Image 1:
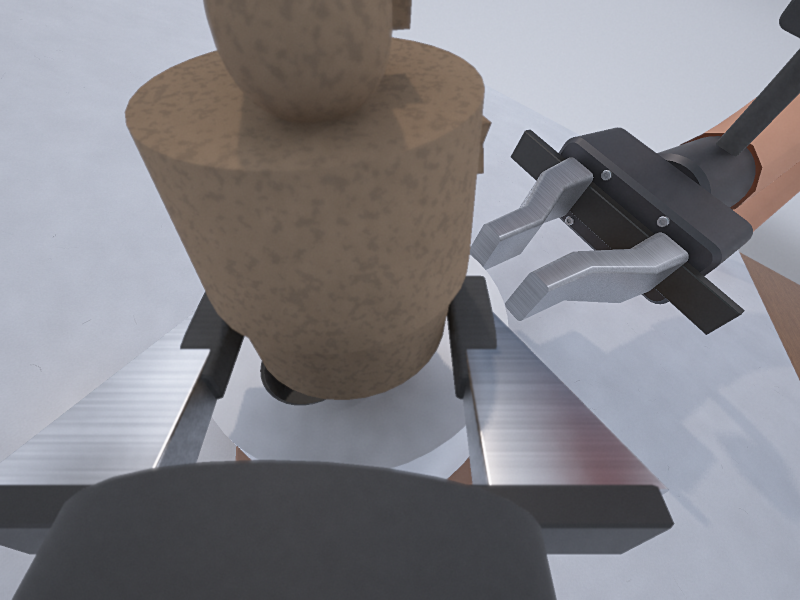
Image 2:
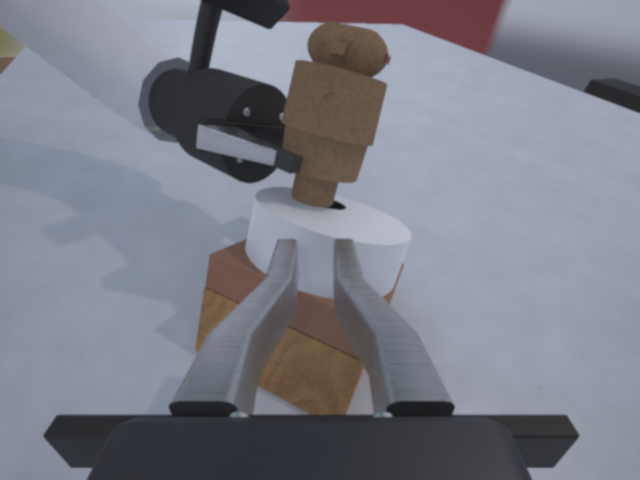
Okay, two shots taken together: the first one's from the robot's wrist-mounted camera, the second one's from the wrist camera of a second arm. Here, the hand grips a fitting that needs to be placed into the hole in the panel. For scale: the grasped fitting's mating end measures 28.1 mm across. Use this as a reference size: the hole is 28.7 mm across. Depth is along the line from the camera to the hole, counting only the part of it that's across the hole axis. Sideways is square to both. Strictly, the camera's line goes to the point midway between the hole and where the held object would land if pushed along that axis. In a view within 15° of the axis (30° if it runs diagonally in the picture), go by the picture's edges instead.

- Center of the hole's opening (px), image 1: x=310, y=359
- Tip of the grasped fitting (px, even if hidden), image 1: x=358, y=356
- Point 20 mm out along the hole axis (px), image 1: x=292, y=319
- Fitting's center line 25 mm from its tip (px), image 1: x=348, y=301
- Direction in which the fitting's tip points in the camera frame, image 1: [0.01, 0.67, 0.74]
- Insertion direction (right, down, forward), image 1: [0.07, 0.65, 0.76]
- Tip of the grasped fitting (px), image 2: x=311, y=199
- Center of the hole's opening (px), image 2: x=324, y=202
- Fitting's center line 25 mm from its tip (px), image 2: x=320, y=162
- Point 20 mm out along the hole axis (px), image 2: x=332, y=173
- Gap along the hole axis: 2 mm
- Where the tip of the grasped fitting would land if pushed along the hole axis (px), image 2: x=311, y=203
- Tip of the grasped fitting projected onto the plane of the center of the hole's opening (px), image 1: x=359, y=360
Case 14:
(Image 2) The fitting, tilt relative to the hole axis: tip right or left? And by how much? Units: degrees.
0.5° right
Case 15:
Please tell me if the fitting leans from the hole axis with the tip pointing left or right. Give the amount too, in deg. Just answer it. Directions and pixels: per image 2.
0.5° right
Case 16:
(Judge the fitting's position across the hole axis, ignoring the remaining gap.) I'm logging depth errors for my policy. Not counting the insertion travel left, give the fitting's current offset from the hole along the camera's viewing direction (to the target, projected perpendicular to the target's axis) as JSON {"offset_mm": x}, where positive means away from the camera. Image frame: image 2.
{"offset_mm": -13}
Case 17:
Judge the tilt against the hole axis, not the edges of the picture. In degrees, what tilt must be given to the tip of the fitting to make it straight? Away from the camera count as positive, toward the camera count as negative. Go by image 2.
-3.2°
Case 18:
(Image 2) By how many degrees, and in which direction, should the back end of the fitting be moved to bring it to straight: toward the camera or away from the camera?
3.2°, away from the camera
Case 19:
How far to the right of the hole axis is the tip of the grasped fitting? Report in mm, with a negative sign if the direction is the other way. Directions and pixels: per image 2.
-9
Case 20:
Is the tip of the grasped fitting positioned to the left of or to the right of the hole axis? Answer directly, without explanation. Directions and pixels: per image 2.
Left
